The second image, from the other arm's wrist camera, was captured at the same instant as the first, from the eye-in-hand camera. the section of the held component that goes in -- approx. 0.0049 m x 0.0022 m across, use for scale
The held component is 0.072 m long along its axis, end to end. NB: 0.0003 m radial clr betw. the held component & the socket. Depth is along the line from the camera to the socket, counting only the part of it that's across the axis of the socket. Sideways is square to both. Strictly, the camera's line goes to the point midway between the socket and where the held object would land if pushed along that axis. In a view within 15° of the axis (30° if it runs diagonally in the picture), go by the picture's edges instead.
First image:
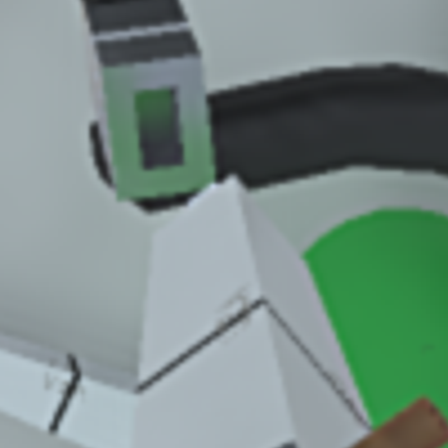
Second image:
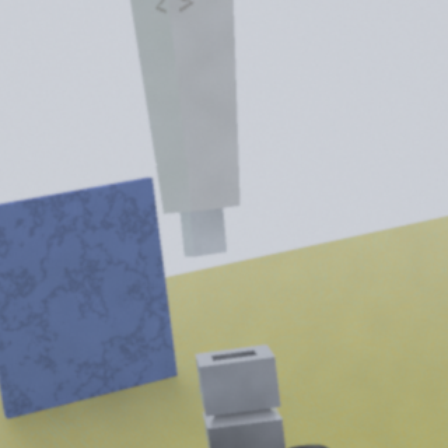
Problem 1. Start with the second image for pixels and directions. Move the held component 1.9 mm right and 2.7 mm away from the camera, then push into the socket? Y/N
No. Swing the held component's tail end 4° towards the camera, pivoting on its tip. Twist it 32° clockwise, as seen from its tail end. Then make that move, and push it straight in.

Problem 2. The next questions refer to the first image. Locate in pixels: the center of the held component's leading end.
(224, 221)

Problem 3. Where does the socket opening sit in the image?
(159, 128)

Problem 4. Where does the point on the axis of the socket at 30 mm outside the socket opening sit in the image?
(211, 290)

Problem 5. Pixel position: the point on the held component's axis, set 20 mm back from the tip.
(243, 332)

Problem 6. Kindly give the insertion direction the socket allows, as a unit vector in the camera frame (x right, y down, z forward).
[0.02, -0.30, 0.95]

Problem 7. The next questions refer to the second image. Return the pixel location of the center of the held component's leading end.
(205, 254)

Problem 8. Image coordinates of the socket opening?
(233, 355)

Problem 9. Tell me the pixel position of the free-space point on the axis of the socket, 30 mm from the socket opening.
(203, 116)

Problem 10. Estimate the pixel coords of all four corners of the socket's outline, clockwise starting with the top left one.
(211, 355), (254, 350), (257, 355), (213, 361)

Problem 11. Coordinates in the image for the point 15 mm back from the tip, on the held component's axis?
(193, 129)

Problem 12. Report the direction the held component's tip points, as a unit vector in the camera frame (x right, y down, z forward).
[0.11, 0.99, 0.10]

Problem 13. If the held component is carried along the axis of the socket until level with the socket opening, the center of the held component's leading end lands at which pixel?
(219, 362)

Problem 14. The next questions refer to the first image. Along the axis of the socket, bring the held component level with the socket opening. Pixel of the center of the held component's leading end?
(200, 152)

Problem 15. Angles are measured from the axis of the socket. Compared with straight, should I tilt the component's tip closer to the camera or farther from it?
Closer to the camera.

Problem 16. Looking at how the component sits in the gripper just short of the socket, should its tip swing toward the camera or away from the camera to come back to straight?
Its tip should swing 3° toward the camera.

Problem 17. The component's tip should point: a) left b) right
a

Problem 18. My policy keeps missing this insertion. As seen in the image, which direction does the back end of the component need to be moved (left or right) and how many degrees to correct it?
Right, 3 degrees
